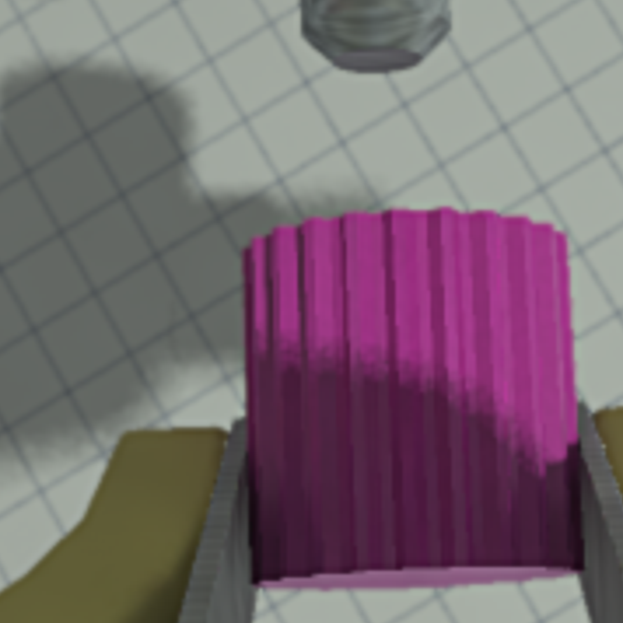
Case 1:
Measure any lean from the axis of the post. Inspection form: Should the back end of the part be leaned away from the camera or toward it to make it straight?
The back end should be leaned 2.6° away from the camera.
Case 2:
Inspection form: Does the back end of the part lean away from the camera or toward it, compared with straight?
The back end leans 2.6° toward the camera.
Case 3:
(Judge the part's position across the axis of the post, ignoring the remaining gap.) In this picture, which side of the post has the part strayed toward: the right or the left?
It has strayed toward the right.
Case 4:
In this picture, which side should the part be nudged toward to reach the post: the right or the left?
It should be nudged toward the left.
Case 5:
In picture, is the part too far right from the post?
Yes
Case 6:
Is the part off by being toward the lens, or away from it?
Away from the lens, 14 mm.
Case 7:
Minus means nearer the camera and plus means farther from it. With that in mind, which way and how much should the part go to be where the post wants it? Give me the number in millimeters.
-14 mm
